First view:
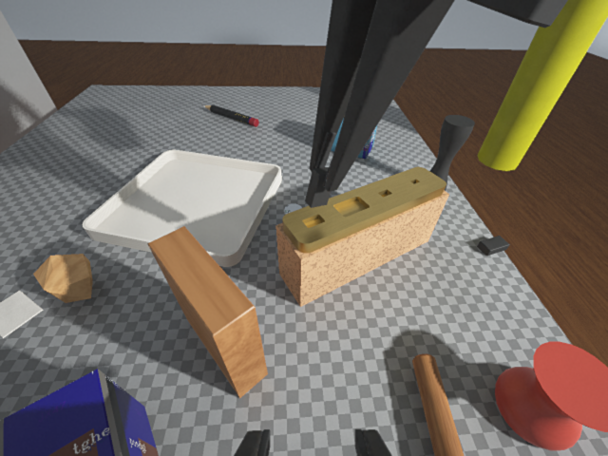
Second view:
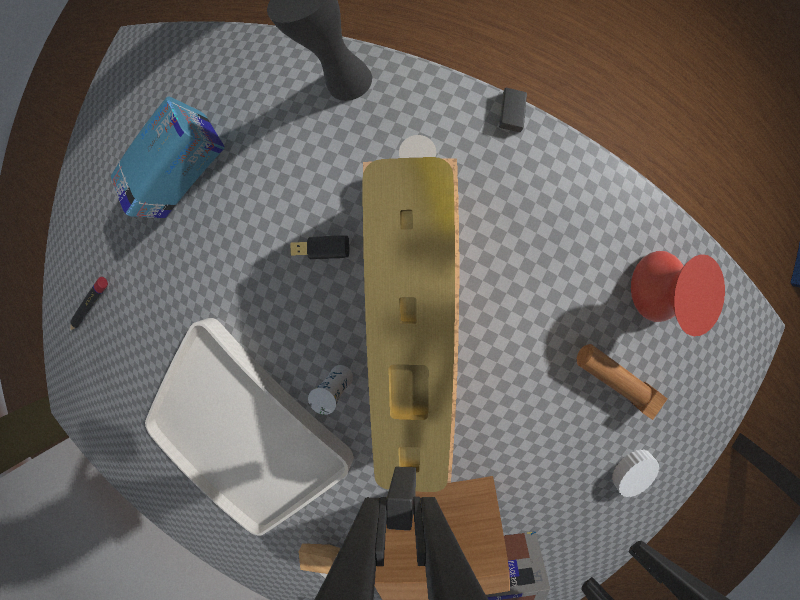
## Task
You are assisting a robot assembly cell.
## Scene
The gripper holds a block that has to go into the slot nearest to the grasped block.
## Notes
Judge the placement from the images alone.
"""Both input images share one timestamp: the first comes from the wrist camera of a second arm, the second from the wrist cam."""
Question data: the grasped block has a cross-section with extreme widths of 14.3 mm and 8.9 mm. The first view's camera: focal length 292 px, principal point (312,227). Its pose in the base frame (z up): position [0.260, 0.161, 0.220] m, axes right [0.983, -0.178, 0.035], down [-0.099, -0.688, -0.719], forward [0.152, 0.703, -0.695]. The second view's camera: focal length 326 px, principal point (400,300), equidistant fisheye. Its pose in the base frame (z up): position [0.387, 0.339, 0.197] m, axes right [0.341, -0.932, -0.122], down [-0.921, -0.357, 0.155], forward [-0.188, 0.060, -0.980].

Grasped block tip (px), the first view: (315,203)
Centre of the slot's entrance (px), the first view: (313,220)
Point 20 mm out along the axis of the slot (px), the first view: (314,199)
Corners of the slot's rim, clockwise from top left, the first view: (301,220), (318,213), (325,221), (308,228)
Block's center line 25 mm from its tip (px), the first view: (324,172)
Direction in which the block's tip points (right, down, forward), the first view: [-0.22, 0.76, 0.62]
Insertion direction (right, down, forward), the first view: [-0.03, 0.72, 0.69]
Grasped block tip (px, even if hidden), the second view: (405,480)
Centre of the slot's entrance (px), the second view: (409,460)
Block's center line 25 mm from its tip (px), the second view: (399,513)
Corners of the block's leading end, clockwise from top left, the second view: (396,467), (414,467), (414,494), (395,493)
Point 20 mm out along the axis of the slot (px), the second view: (404,487)
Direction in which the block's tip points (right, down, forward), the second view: [0.10, 0.04, 0.99]
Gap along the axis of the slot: 17 mm
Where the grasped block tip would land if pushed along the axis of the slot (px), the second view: (409,458)
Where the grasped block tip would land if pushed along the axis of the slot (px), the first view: (314,220)

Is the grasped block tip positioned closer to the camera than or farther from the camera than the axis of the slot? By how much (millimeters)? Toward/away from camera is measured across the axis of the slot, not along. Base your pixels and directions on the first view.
Farther, 1 mm

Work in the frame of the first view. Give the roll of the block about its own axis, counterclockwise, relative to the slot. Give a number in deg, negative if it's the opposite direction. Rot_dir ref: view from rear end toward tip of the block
0

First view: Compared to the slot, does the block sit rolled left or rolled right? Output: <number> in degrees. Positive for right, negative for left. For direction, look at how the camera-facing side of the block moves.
0

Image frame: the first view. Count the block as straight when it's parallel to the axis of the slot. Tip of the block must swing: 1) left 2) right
2

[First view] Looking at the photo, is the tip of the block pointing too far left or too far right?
It's pointing too far left.

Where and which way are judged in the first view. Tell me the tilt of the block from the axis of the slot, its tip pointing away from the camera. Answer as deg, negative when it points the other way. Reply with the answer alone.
-5

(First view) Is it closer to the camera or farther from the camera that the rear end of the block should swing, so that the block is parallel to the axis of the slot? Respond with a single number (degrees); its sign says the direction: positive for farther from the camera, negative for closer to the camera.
-5

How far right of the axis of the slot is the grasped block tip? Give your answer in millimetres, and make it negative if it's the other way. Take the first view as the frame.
1

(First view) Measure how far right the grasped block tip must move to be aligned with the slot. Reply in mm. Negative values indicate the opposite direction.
-1

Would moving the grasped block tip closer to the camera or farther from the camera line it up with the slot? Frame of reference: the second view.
Farther

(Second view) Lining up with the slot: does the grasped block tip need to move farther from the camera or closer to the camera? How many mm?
Farther, 1 mm
